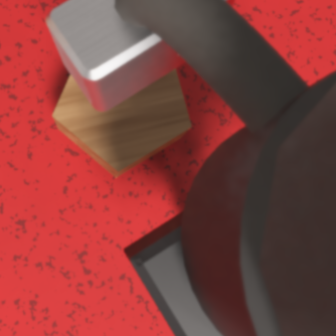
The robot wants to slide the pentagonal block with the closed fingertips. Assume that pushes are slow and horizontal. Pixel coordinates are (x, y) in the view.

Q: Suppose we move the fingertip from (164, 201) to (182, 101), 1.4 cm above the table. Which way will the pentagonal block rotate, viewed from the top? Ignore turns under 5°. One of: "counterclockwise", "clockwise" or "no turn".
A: counterclockwise

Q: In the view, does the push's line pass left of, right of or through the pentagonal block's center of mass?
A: Right of it

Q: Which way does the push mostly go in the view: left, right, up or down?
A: up
